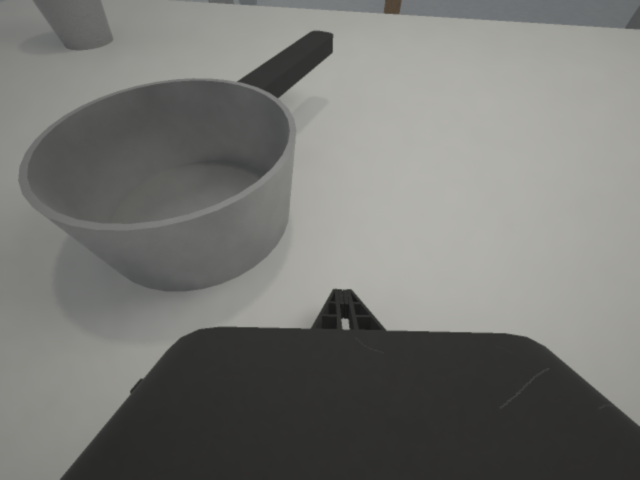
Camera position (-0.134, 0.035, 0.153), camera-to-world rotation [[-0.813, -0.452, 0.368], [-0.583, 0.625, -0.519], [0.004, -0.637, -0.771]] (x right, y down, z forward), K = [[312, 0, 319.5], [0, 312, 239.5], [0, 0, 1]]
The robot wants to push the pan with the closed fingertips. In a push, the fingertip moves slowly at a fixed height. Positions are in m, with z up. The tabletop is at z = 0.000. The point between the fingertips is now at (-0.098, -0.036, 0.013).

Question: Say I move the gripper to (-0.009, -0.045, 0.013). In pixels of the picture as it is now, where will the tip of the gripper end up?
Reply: (230, 212)

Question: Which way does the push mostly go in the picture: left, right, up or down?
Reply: left

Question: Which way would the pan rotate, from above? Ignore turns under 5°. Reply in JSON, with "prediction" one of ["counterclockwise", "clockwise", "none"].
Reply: {"prediction": "none"}

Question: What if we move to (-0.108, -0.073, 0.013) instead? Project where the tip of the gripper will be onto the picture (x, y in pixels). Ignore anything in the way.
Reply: (394, 258)

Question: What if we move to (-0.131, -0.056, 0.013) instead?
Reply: (420, 302)
